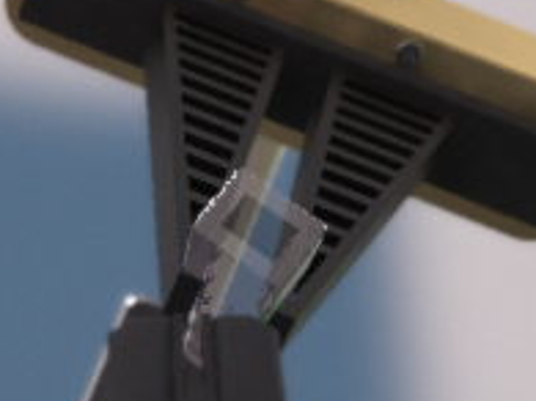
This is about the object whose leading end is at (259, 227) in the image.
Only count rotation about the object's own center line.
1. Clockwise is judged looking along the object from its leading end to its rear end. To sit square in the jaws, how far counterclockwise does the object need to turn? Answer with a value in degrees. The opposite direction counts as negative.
+16.0
